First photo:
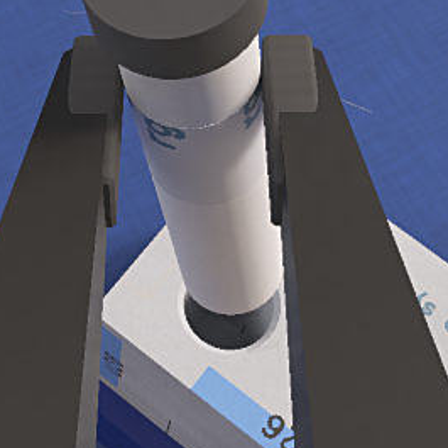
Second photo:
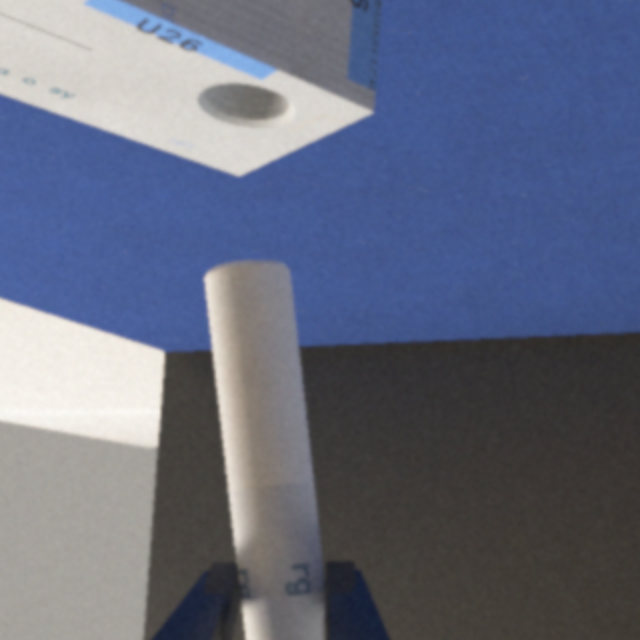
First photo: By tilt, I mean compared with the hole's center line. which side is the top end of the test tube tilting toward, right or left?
left

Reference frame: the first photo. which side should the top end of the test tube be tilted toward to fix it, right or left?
right

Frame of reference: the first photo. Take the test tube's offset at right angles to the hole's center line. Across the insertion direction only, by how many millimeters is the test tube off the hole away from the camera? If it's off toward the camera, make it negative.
-5 mm

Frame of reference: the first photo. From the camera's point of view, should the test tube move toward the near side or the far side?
Toward the far side.

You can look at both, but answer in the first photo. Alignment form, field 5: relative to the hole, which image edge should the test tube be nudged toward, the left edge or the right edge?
Right edge

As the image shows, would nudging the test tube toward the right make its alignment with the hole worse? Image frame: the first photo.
No
